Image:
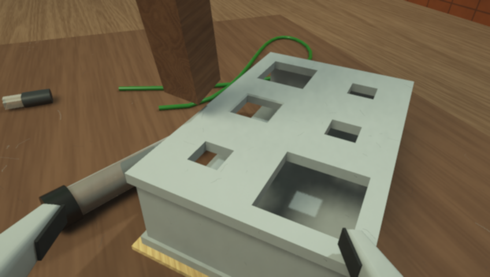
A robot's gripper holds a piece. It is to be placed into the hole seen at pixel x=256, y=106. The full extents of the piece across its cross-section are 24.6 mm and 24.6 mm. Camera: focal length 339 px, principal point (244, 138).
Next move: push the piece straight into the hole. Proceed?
No. Tilt the piece's back end 4.8° right and 14.3° away from the camera, pivoting on its bottom. Roll it 2.2° counterclockwise, as seen from its back end. Shift the piece 39 mm right and 2 mm towards the camera. Then slide it straight in.
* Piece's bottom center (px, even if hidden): (193, 86)
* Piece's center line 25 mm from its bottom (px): (185, 52)
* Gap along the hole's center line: 14 mm
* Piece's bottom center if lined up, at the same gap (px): (257, 87)
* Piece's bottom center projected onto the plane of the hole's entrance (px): (194, 105)
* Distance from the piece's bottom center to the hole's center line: 39 mm
